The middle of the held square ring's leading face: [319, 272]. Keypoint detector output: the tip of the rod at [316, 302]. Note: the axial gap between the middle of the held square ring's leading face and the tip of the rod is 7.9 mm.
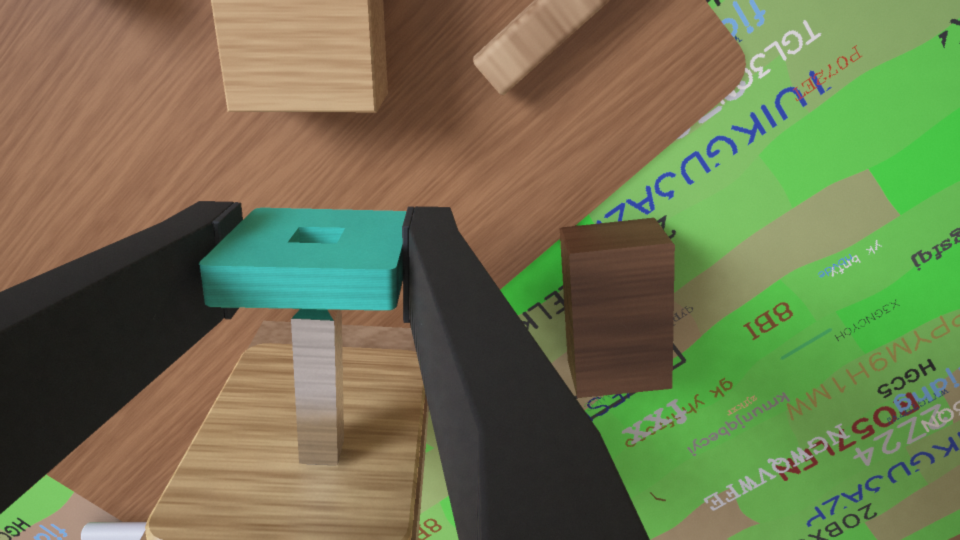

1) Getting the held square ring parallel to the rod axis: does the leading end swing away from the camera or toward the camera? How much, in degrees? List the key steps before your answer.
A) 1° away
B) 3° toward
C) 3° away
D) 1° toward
Leading end at [319, 272]
10 mm back along its center line: [316, 230]
If it were straight, that would be at [318, 231]
The difference has a component of 1.0 px away from the camera
At about 1.71 px/mm, that's 1.0 / 1.71 = 0.6 mm
Its tail end leans asin(0.6 / 10) = 3° that way, so its leading end points toward the camera
Answer: C
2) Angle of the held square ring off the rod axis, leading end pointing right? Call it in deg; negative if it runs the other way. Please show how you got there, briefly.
Leading end at [319, 272]
10 mm back along its center line: [316, 230]
If it were straight, that would be at [318, 231]
The difference has a component of 1.2 px left
At about 4.68 px/mm, that's 1.2 / 4.68 = 0.3 mm
Its tail end leans asin(0.3 / 10) = 2° that way, so its leading end points right
Answer: 2
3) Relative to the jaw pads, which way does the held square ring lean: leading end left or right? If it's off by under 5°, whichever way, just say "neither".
neither
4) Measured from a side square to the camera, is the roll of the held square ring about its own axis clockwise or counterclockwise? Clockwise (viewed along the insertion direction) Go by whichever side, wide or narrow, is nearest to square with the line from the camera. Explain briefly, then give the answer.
Across its leading end, its midline runs from [233, 270] to [404, 274]
Square to the camera, that would run from [229, 278] to [404, 267]
So it's rolled about 13° clockwise
Answer: Clockwise
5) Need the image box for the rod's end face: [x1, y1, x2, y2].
[300, 295, 332, 309]
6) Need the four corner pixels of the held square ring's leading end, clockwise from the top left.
[258, 241], [411, 245], [396, 311], [202, 307]
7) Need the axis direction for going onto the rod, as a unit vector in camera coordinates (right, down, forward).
[-0.07, 0.91, 0.41]
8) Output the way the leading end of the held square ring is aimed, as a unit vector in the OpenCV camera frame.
[-0.03, 0.93, 0.37]
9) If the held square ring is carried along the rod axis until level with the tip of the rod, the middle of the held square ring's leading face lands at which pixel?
[320, 303]
